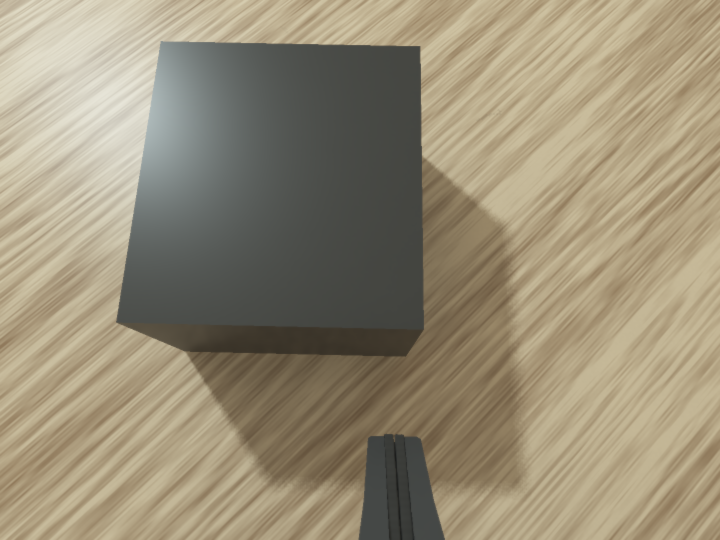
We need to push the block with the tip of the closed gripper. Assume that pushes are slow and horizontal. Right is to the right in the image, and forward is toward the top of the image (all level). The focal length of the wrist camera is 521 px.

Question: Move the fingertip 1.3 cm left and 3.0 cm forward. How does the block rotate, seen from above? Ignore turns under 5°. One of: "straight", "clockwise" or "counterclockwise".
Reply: straight
